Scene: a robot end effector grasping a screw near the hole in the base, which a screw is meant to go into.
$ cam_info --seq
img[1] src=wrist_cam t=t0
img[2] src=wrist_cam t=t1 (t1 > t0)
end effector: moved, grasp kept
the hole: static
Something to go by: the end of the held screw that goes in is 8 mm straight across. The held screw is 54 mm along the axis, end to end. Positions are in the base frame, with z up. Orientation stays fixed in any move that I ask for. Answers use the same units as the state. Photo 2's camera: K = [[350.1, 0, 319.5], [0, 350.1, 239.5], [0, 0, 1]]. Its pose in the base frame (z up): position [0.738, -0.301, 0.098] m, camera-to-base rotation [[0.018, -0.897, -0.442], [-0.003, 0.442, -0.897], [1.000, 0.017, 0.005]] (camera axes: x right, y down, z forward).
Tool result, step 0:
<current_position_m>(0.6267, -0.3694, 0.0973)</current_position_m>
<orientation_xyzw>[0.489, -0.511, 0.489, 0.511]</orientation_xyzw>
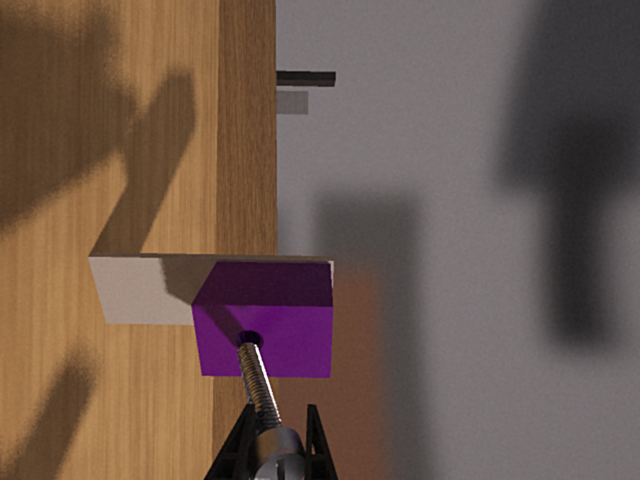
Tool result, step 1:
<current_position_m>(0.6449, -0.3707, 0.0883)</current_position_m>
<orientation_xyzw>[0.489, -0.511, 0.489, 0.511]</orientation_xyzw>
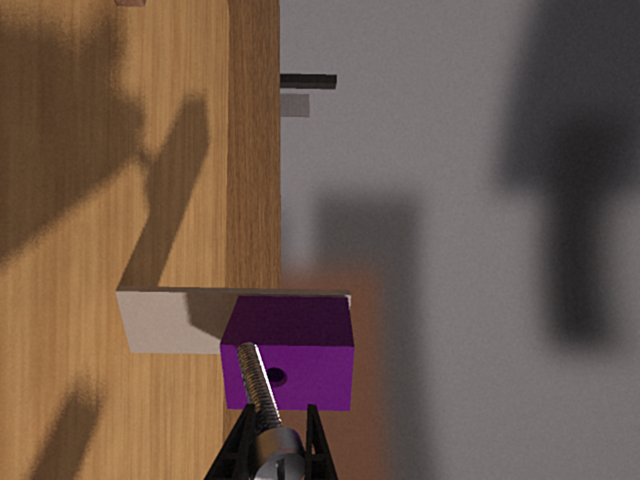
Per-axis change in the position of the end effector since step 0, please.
(0.0182, -0.0013, -0.0090)
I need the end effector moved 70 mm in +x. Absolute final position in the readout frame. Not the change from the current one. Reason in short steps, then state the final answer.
Now at (0.6449, -0.3707, 0.0883)
Move by (0.0700, 0.0000, 0.0000)
x: 0.6449 + 0.0700 = 0.7149
y: -0.3707 + 0.0000 = -0.3707
z: 0.0883 + 0.0000 = 0.0883
Answer: (0.7149, -0.3707, 0.0883)
